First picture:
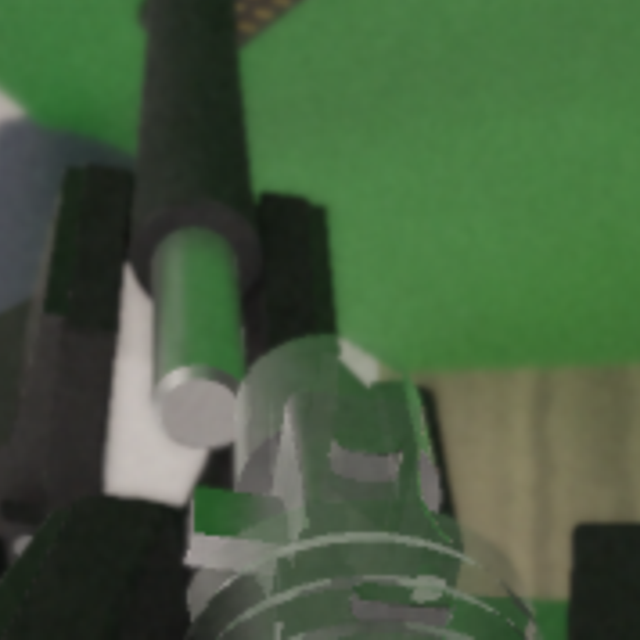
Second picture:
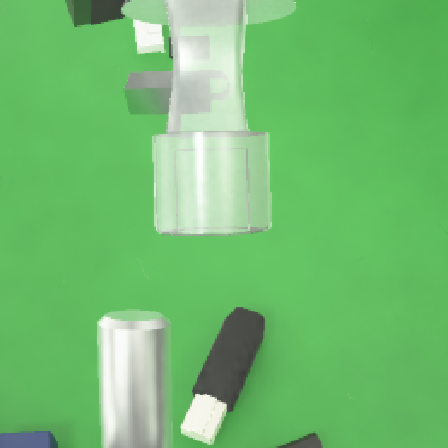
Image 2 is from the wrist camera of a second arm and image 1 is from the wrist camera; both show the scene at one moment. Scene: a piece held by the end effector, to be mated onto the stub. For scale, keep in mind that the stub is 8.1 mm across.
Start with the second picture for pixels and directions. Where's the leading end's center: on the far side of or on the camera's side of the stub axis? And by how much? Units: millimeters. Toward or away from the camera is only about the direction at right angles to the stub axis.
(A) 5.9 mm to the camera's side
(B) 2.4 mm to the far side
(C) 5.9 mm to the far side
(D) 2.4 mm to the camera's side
C
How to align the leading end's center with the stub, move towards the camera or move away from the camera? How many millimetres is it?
5.9 mm towards
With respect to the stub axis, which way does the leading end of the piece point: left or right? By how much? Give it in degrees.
2° right
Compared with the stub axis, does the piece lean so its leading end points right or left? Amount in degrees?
2° right
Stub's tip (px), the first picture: [200, 413]
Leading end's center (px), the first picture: [327, 412]
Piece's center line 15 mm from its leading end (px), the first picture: [342, 530]
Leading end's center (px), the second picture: [213, 231]
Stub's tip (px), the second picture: [134, 315]
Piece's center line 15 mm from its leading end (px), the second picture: [210, 104]
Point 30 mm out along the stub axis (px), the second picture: [137, 44]
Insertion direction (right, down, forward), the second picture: [-0.01, 1.00, -0.08]
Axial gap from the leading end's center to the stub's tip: 9.0 mm
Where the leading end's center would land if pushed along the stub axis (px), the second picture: [213, 306]
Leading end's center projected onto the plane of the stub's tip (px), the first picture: [316, 353]
